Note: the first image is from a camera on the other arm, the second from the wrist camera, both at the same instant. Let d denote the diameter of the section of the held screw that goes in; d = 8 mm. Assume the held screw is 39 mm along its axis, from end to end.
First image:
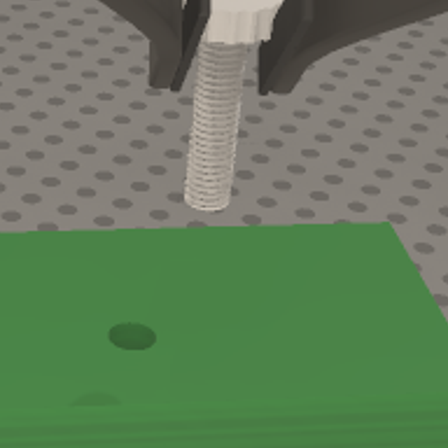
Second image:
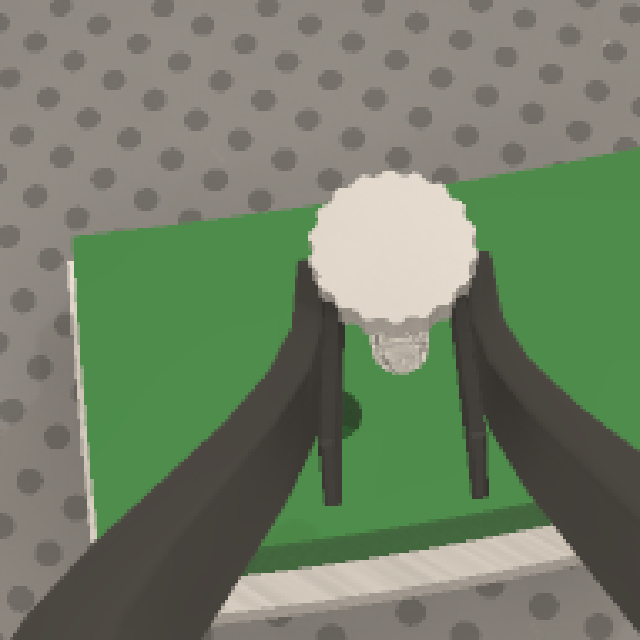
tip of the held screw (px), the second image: (400, 348)
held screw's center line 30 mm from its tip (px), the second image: (394, 273)
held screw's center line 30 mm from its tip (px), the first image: (223, 40)
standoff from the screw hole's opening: 27.7 mm
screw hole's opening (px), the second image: (333, 414)
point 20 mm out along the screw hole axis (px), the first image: (140, 241)
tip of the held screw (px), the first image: (206, 200)
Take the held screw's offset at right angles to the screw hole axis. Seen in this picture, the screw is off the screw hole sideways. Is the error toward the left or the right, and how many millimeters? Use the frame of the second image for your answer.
Toward the right, 11.2 mm
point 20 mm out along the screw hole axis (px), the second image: (324, 379)
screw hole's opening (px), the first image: (132, 336)
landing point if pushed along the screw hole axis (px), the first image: (192, 333)
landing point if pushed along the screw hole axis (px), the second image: (404, 400)
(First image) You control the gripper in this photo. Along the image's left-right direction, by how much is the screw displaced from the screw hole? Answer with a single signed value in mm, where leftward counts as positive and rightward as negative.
-10.8 mm
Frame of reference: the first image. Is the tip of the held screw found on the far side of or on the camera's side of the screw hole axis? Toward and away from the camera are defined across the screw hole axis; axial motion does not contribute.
far side
